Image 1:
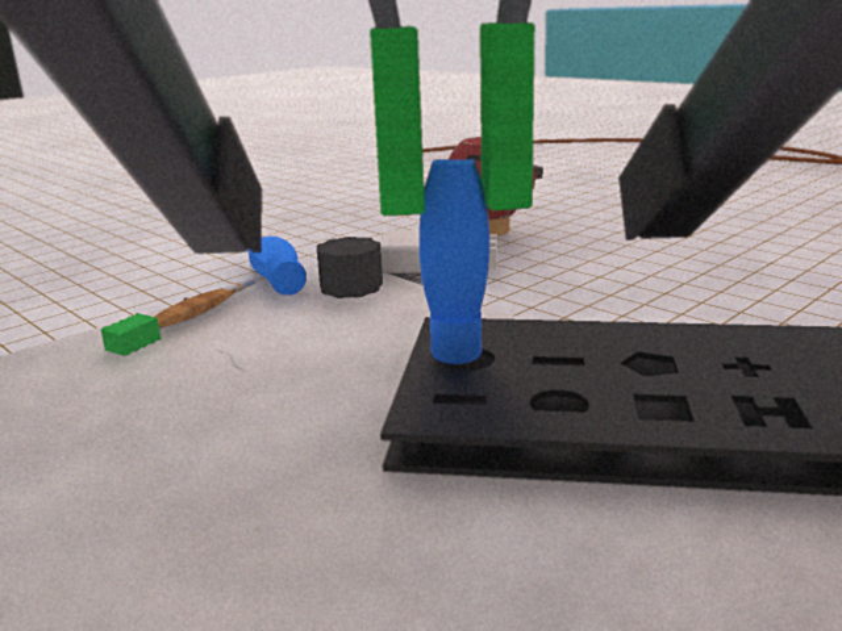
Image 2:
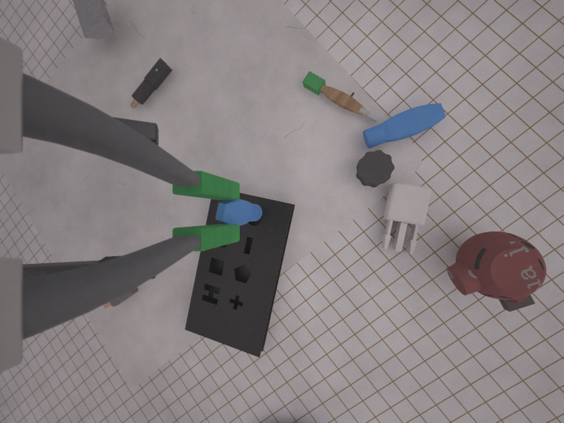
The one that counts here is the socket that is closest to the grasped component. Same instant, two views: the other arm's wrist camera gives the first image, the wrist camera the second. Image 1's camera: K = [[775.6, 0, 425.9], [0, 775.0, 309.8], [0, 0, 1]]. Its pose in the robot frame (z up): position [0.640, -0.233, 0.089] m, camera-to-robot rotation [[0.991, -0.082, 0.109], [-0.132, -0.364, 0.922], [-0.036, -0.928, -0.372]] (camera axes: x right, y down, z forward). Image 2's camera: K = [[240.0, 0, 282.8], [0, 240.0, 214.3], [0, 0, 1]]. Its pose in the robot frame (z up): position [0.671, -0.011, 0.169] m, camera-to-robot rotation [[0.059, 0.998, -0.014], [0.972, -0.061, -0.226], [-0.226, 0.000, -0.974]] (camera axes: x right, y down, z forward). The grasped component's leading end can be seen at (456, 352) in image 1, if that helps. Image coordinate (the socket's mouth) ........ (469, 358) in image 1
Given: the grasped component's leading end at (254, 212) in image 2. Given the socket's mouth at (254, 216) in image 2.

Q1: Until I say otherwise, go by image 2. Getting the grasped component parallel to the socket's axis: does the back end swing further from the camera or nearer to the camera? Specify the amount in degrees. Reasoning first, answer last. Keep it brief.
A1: If it were straight, the grasped component would be seen about 20° from end-on
It's seen about 22° from end-on
Its back end leans 22 - 20 = 2° further from the camera, so its tip points nearer to the camera
Answer: 2° nearer

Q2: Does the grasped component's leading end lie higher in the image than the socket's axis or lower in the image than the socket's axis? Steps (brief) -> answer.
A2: Tip at (254, 212), socket at (254, 216)
Gap along the axis ≈ 1.4 mm
Pushed straight in, it lands at (255, 212)
Its miss has a component of 4.1 px toward the top of the picture
Scale that way ≈ 1.42 px/mm
Offset = 4.1 / 1.42 = 2.9 mm
Answer: Higher
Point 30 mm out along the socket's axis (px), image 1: (466, 237)
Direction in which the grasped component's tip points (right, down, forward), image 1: [0.03, 0.91, 0.41]
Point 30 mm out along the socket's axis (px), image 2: (236, 217)
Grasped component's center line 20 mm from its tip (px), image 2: (242, 212)
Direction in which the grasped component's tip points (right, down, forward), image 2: [0.27, 0.00, 0.96]
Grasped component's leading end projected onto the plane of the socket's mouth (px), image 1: (456, 357)
